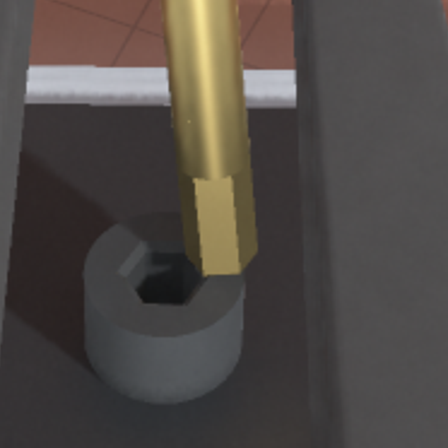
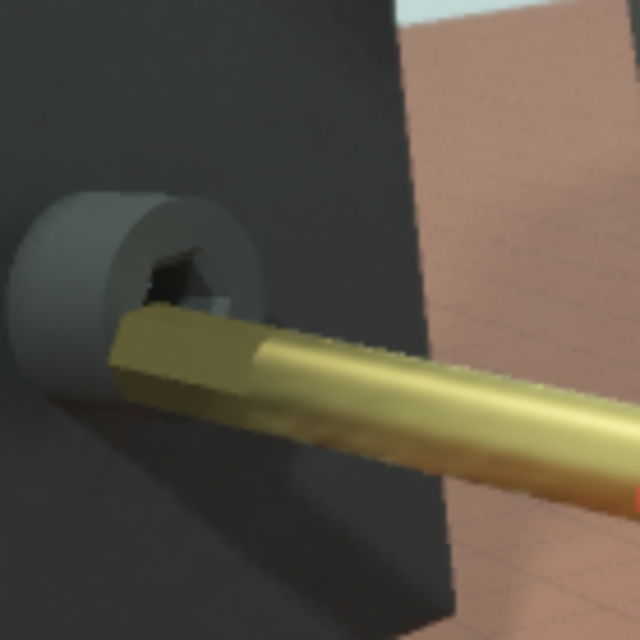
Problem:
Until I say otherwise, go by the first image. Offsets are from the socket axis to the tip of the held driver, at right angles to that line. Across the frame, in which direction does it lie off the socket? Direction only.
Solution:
right
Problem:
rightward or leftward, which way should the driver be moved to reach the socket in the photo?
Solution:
leftward
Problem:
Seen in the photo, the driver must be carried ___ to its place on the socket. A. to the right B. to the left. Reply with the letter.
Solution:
B
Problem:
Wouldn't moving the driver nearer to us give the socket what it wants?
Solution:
Yes
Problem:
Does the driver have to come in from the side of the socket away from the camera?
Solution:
Yes
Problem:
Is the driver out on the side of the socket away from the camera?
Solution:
Yes
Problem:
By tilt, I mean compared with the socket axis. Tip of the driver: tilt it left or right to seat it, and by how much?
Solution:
Left by 5.3°
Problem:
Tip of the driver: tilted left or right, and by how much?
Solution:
Right by 5.3°
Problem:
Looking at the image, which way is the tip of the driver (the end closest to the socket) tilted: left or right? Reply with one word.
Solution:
right
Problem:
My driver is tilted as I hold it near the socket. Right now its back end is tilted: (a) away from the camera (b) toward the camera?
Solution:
a
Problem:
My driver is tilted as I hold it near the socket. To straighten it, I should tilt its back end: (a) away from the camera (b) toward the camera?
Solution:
b
